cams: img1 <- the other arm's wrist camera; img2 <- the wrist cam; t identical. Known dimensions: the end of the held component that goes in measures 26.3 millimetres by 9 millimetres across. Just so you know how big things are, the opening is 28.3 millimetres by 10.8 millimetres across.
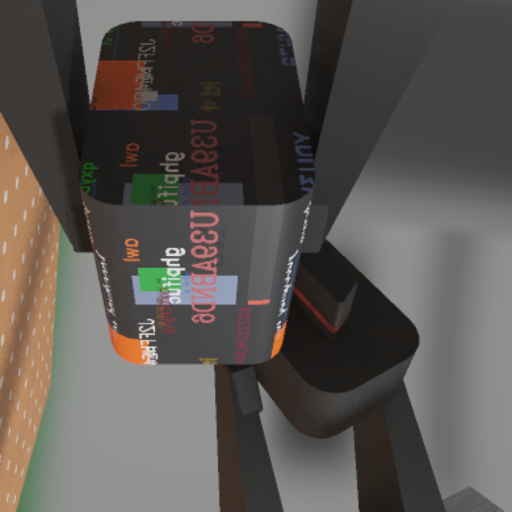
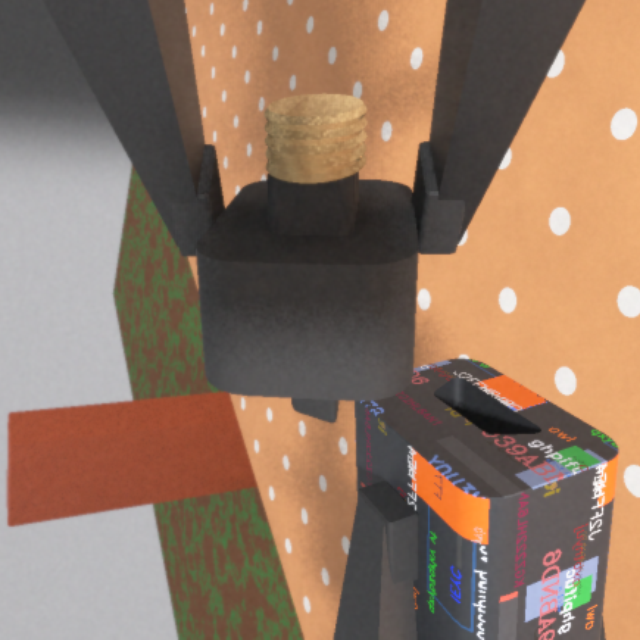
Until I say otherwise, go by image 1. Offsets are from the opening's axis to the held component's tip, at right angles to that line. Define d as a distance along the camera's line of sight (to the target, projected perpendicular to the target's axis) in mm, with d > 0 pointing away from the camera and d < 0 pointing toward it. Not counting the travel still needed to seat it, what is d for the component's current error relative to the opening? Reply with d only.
12.2
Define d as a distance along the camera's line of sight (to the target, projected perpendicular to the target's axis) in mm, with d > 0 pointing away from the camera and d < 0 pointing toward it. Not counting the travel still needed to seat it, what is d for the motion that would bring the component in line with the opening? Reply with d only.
-12.2
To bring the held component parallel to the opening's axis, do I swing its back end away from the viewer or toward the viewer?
Away
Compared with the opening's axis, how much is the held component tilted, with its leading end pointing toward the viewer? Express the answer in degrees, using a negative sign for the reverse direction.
-4
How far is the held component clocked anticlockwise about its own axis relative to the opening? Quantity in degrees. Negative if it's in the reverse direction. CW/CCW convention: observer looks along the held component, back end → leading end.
-31
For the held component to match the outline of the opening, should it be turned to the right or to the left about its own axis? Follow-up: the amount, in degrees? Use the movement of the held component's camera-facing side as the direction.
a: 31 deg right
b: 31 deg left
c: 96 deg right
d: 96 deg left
b
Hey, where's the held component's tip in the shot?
(320, 263)
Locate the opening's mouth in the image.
(184, 260)
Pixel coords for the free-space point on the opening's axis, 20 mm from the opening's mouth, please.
(185, 310)
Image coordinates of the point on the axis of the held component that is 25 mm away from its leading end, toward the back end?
(307, 324)
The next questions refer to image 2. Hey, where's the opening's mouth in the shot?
(479, 407)
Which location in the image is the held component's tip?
(319, 387)
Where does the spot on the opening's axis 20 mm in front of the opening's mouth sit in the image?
(481, 320)
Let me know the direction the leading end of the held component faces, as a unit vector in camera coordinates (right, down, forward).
[0.01, 0.94, 0.35]
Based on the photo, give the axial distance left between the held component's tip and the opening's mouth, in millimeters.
10.1
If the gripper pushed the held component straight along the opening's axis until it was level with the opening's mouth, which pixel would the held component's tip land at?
(321, 431)
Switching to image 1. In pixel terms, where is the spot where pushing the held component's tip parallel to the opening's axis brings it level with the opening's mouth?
(327, 236)
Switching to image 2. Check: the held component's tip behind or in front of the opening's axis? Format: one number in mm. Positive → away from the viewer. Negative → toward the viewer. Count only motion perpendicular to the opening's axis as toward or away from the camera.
-11.6
